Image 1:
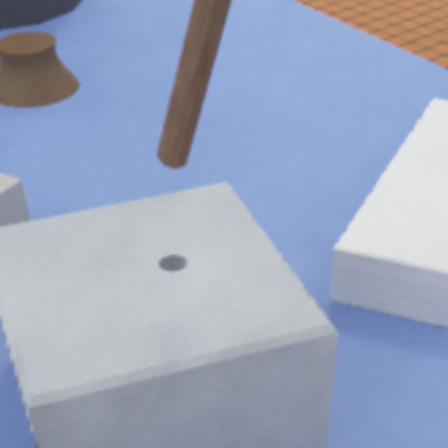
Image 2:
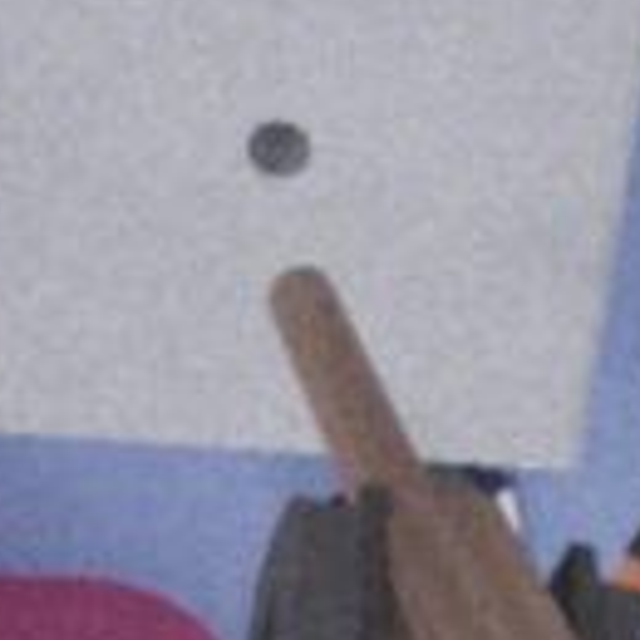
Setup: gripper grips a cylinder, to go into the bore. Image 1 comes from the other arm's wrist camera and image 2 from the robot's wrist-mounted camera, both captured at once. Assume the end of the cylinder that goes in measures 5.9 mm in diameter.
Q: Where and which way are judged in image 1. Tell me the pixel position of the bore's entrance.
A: (173, 263)
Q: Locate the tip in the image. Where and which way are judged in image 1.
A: (170, 161)
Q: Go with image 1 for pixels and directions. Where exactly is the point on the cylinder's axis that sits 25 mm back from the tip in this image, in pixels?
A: (205, 27)
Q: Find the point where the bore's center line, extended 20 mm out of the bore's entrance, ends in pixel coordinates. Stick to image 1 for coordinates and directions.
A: (165, 171)
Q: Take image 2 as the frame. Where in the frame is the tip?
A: (299, 295)
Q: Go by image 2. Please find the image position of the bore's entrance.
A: (278, 149)
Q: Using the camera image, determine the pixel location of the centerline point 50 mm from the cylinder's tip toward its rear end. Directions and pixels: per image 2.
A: (426, 574)
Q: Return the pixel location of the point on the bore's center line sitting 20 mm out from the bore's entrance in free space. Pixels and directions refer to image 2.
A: (267, 275)
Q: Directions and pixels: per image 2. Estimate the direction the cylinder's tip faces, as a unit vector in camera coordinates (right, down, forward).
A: [-0.20, -0.48, 0.85]
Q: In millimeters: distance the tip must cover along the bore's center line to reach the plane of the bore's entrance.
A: 23.1 mm
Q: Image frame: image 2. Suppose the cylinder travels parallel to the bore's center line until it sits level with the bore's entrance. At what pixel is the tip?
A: (310, 147)
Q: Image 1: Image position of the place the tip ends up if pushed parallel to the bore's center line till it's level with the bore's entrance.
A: (179, 269)
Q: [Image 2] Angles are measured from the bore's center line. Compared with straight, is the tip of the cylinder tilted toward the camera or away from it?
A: The tip is tilted 15° away from the camera.
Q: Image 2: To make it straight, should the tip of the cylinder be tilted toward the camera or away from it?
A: The tip should be tilted 15° toward the camera.
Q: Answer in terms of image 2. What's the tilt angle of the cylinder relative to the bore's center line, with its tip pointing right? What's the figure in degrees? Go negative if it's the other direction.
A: -11
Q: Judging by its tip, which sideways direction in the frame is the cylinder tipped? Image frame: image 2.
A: Left
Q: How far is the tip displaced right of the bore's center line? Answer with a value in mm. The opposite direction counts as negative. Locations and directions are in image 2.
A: 2.8
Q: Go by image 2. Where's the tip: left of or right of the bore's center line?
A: Right
